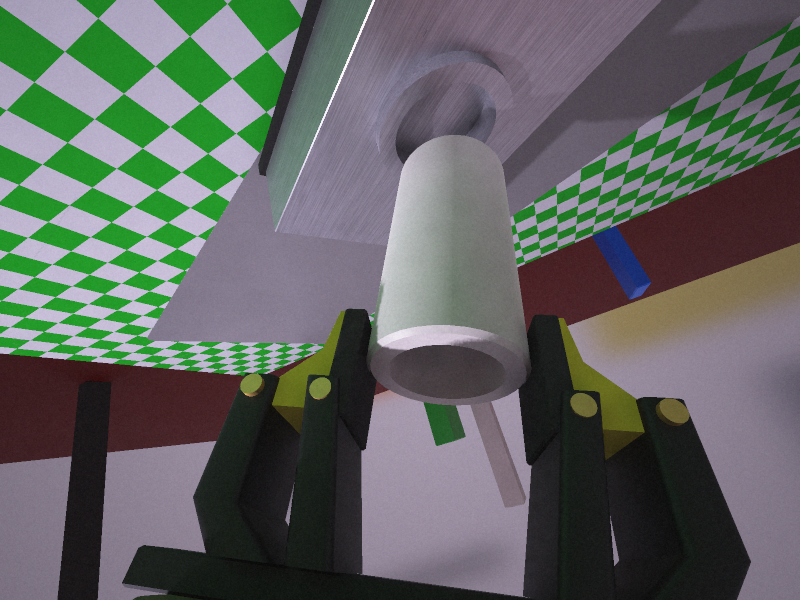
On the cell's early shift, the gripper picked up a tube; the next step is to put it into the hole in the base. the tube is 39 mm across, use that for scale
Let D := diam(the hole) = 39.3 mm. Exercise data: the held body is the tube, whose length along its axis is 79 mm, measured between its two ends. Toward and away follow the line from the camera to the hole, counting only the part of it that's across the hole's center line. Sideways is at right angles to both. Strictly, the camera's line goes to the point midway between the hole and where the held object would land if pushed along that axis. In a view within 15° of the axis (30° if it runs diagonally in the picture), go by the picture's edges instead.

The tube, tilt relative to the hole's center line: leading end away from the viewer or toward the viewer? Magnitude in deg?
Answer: 23 degrees away
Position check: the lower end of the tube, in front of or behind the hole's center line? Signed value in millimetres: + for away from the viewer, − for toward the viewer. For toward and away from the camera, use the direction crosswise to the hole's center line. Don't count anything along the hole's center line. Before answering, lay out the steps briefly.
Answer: Leading end at [450, 185], hole at [445, 134]
Gap along the axis ≈ 17.2 mm
Pushed straight in, it lands at [437, 153]
Its miss has a component of 12.8 px away from the viewer
Scale that way ≈ 1.87 px/mm
Offset = 12.8 / 1.87 = 6.8 mm
Answer: 6.8
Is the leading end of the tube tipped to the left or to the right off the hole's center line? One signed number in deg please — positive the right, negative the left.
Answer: 13
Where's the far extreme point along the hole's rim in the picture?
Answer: [458, 165]
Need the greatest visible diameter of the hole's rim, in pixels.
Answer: 111
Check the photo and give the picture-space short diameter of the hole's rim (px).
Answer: 77
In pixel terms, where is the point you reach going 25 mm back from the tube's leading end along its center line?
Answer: [449, 228]
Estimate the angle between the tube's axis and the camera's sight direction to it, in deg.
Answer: 33
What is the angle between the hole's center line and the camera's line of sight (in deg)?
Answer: 46
